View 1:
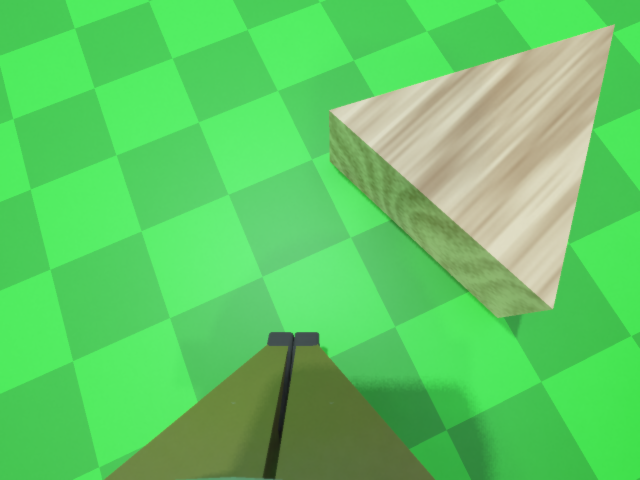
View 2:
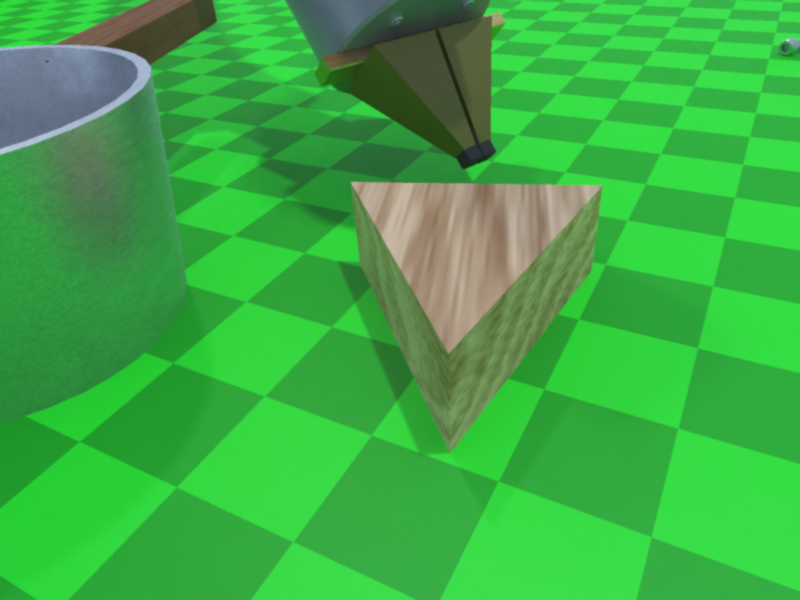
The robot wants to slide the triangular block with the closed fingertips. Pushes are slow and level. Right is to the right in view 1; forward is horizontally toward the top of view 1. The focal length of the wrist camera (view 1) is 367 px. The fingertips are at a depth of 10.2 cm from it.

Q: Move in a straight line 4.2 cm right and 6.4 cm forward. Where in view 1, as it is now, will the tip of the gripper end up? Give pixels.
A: [428, 134]

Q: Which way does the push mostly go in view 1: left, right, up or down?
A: up

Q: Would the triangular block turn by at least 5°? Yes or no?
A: Yes

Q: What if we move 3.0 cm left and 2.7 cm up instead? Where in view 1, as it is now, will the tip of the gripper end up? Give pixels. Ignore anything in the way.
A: [138, 339]
